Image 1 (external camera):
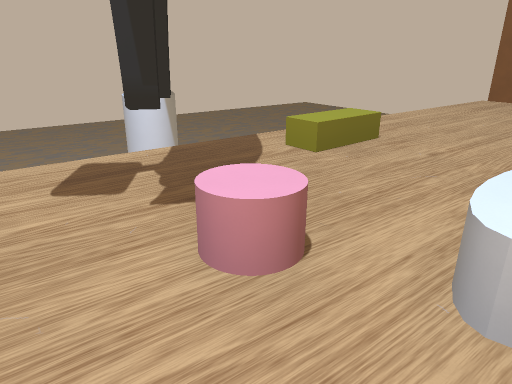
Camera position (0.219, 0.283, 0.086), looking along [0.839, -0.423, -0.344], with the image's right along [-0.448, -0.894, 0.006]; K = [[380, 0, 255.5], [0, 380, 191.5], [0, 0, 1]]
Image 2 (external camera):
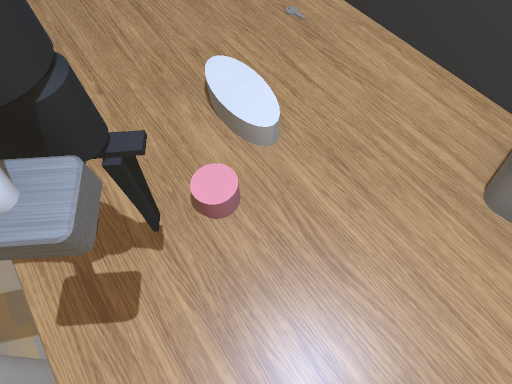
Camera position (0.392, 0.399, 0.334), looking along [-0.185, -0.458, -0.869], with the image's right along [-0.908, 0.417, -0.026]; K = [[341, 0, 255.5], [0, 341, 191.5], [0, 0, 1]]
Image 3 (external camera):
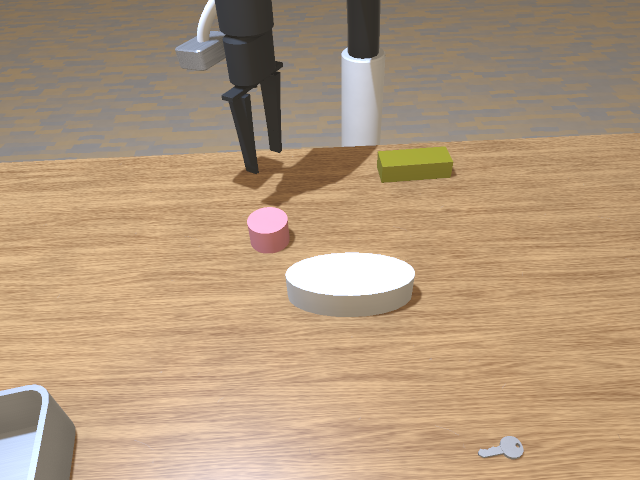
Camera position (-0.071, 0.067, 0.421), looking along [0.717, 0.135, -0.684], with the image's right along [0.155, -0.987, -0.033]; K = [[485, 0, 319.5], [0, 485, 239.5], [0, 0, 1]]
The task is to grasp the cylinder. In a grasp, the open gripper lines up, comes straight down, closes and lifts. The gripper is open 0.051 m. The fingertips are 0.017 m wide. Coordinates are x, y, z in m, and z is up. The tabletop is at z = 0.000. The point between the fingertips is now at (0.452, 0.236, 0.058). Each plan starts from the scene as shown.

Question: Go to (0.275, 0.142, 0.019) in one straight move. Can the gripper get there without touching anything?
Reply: No

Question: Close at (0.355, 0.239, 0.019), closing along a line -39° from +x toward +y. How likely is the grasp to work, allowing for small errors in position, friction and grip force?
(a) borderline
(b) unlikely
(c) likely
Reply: b

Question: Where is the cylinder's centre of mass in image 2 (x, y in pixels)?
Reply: (216, 191)

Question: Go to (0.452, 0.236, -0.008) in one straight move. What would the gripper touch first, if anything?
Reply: The table
